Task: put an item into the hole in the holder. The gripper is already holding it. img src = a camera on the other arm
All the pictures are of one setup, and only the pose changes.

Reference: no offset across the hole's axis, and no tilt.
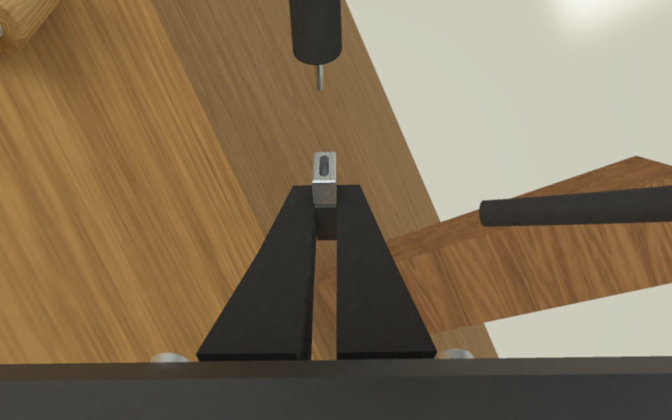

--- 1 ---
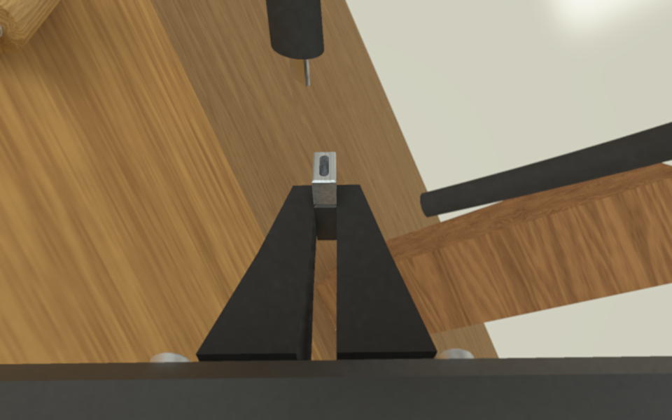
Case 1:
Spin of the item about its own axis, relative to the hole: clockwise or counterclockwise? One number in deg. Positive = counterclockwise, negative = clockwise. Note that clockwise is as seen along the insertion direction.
+32.8
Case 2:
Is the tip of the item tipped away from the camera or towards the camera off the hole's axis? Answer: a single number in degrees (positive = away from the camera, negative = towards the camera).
-2.3
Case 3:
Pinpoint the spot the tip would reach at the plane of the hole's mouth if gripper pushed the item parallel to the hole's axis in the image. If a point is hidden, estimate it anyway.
(308, 159)
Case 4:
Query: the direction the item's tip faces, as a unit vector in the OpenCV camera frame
[0.02, 0.70, 0.71]

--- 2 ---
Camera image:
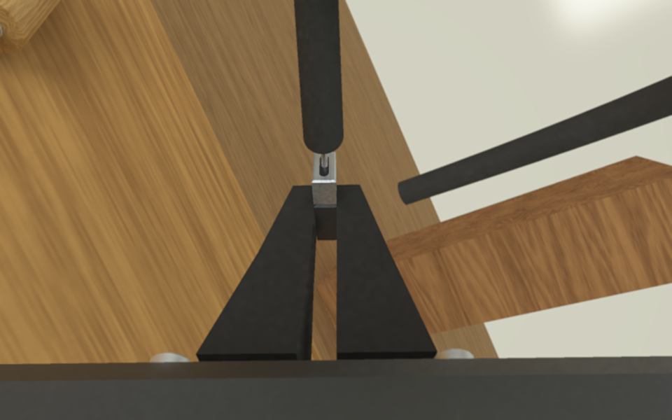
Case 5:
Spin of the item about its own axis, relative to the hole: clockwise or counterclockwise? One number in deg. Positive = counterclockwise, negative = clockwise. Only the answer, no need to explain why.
0.0
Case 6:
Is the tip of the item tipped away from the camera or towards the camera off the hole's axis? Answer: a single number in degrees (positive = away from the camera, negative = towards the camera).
0.0
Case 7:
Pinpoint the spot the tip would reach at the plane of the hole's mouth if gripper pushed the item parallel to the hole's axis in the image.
(325, 165)
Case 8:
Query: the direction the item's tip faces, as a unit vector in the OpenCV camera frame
[0.02, 0.67, 0.74]

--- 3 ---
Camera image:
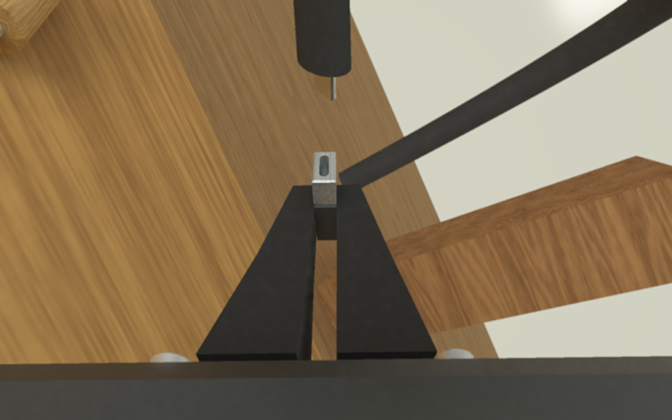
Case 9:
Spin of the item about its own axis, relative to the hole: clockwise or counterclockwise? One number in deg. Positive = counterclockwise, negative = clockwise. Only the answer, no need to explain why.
+34.7
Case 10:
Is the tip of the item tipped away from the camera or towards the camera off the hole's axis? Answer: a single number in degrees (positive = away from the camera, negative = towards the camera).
0.0
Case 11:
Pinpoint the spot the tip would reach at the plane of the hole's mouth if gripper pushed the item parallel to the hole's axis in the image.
(328, 161)
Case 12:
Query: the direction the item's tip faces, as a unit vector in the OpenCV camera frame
[0.02, 0.67, 0.74]

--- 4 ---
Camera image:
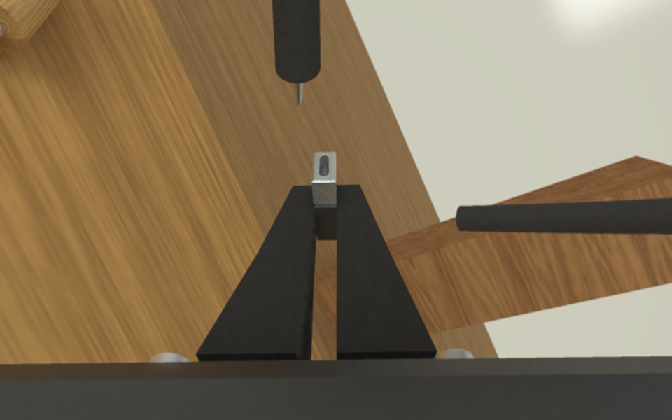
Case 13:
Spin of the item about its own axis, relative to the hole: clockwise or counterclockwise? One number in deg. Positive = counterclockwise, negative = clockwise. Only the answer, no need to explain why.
0.0
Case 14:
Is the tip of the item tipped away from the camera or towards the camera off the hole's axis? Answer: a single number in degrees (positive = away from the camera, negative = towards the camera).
+0.6
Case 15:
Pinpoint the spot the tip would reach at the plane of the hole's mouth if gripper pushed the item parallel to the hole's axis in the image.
(305, 156)
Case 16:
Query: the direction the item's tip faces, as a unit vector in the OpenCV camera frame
[-0.05, 0.67, 0.74]
